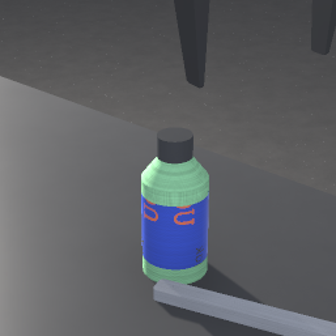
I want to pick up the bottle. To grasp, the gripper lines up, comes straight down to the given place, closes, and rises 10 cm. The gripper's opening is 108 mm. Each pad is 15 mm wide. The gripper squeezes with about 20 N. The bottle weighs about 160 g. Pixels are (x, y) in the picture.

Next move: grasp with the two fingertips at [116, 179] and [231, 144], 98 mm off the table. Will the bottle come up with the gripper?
Yes.
